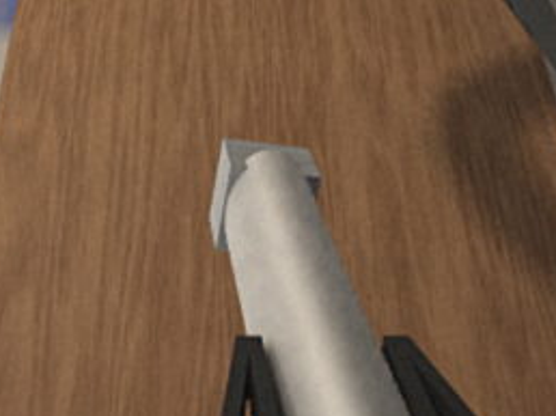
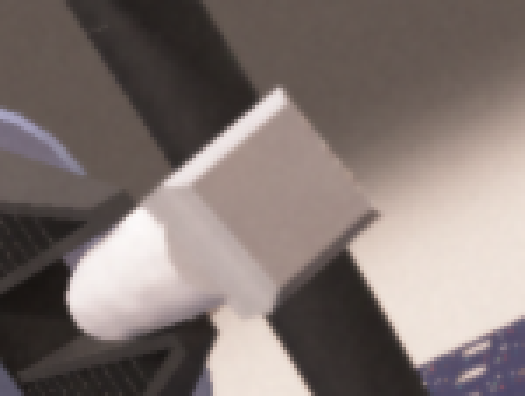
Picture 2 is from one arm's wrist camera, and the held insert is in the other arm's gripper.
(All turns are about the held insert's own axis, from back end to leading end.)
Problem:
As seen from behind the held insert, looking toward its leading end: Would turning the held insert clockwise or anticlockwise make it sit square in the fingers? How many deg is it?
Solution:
8° anticlockwise
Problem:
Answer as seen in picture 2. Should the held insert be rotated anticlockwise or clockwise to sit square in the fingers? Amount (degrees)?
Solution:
8° clockwise
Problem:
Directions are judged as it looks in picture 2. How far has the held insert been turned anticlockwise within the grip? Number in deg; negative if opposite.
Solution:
8
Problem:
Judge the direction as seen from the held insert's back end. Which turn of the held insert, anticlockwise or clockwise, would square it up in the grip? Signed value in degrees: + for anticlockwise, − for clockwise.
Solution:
8
